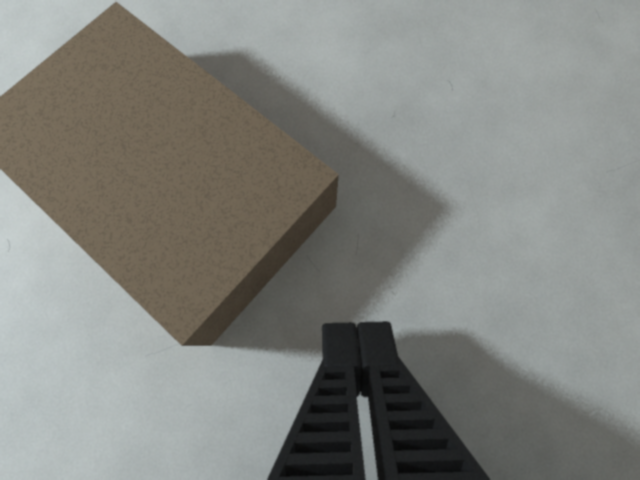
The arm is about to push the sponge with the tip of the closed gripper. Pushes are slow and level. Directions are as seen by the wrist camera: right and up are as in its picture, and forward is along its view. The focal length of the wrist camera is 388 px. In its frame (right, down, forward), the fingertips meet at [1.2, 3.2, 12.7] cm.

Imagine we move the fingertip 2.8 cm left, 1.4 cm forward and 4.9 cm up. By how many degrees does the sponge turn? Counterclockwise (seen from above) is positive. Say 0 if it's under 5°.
12

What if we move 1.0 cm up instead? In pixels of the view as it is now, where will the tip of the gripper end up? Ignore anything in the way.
[355, 308]
